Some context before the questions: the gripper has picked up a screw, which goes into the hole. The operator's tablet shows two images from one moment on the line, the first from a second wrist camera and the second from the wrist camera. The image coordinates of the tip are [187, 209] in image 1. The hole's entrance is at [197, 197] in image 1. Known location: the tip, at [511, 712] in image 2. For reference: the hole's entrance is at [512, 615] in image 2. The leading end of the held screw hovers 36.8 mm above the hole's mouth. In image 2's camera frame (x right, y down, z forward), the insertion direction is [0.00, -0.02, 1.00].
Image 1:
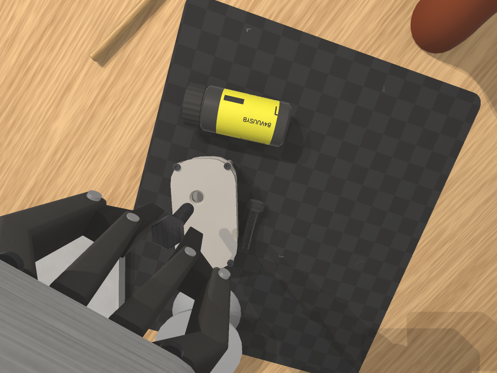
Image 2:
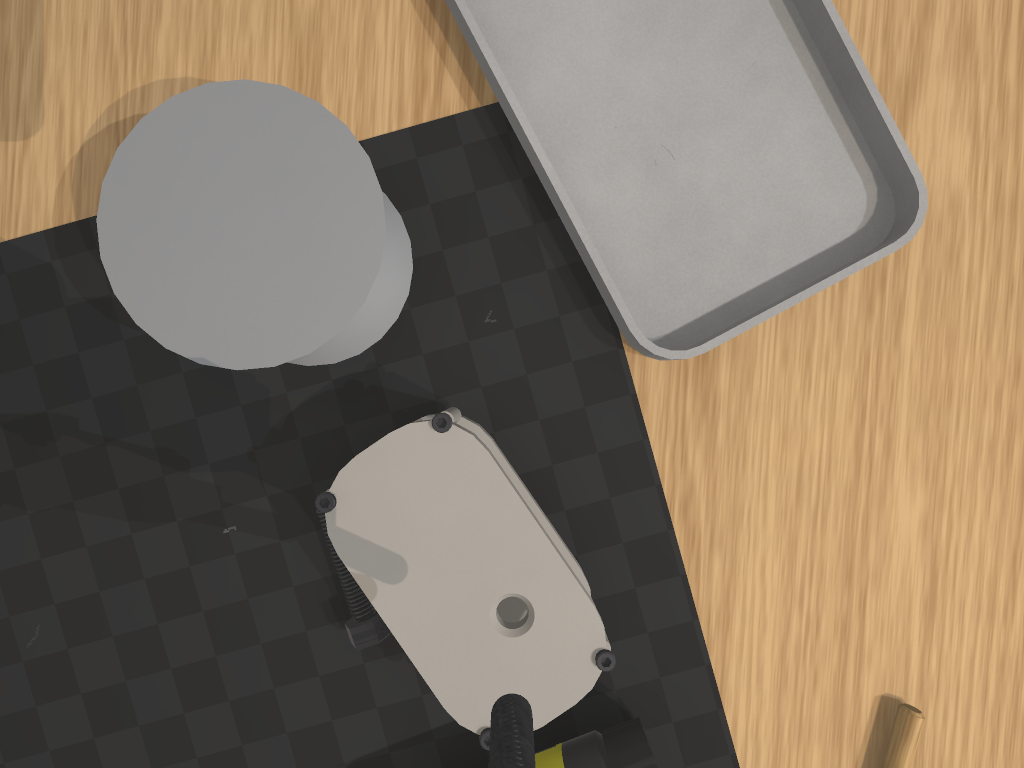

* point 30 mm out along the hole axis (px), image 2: [512, 681]
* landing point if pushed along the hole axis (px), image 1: [198, 195]

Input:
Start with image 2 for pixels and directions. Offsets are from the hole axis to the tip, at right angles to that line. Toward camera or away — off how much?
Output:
2.0 mm away from the camera.

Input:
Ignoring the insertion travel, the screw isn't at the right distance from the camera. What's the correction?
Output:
Bring it closer to the camera.
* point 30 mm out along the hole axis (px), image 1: [188, 208]
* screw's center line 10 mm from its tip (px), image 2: [511, 749]

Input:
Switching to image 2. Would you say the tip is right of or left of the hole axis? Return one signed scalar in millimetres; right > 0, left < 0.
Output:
-0.1

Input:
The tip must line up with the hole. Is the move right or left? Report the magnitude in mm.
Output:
right, 0.1 mm
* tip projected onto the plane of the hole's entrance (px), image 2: [511, 622]
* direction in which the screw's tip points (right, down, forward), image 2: [0.00, -0.02, 1.00]
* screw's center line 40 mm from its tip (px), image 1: [167, 232]
